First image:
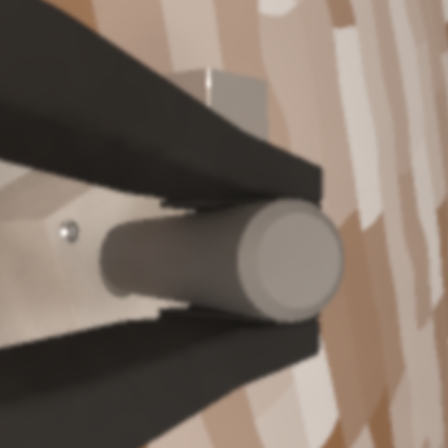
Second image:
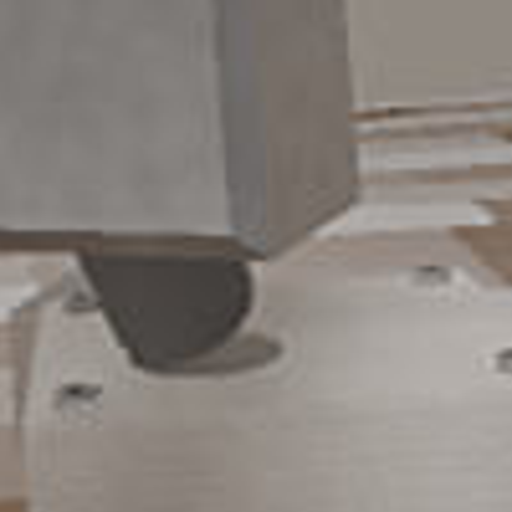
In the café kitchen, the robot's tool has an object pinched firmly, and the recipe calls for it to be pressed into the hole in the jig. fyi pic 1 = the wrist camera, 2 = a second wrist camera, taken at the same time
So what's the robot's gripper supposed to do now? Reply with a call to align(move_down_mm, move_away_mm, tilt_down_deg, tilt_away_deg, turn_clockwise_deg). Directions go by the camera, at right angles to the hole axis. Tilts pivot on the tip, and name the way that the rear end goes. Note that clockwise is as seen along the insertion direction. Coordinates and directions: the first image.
align(0.9, 2.3, 0, 34, 0)
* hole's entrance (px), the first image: (123, 260)
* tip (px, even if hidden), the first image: (133, 257)
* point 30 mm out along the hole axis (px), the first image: (226, 263)
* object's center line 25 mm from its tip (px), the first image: (167, 258)
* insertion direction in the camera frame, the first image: [-0.88, -0.01, 0.47]
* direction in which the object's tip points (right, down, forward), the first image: [-0.47, 0.00, 0.88]
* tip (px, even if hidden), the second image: (186, 313)
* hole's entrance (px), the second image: (205, 352)
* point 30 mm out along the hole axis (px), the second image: (184, 95)
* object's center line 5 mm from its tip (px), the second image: (173, 283)
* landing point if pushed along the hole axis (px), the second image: (190, 358)
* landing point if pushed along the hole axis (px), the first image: (117, 257)
